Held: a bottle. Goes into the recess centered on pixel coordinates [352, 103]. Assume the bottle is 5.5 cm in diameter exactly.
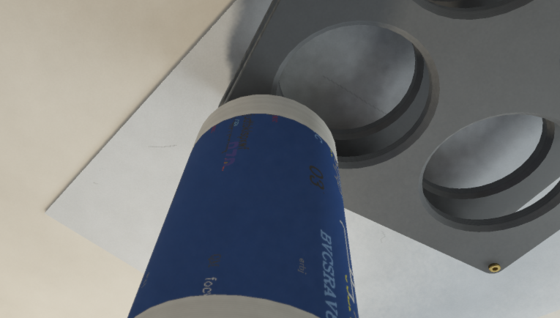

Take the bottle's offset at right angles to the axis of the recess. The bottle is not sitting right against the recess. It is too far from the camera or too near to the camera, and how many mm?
Too far from the camera, by 20 mm.

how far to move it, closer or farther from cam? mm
closer, 20 mm

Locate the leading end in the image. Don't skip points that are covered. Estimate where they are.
(265,154)

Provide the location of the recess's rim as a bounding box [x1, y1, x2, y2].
[275, 27, 433, 164]

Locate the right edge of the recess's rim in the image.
(432,99)

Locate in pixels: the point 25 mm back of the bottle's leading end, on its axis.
(260,196)

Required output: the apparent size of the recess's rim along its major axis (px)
160 px

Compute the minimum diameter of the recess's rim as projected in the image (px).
135 px

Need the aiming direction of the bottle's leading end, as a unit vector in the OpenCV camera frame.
[0.09, -0.56, 0.82]

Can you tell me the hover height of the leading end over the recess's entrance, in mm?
3 mm

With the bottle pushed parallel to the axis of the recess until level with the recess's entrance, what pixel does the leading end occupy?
(265,150)
